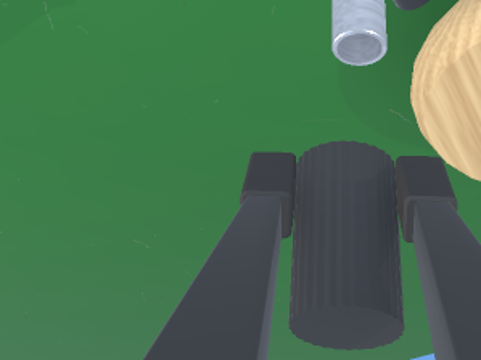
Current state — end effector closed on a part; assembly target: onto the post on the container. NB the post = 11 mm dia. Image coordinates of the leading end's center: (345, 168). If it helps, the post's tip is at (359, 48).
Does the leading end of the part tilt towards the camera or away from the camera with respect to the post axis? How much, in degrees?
0°
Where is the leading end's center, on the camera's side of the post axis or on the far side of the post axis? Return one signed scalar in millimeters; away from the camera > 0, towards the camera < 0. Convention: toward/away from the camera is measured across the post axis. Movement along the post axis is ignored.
0
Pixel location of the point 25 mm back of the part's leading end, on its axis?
(346, 306)
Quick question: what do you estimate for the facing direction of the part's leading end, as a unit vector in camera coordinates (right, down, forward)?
[0.06, -0.74, 0.66]
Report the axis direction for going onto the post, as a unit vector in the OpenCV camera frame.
[0.06, -0.74, 0.66]
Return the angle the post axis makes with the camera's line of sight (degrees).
49°
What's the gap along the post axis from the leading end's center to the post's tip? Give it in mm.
28 mm
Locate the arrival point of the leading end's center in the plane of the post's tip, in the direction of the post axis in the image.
(345, 50)
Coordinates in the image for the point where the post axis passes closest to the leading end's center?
(361, 167)
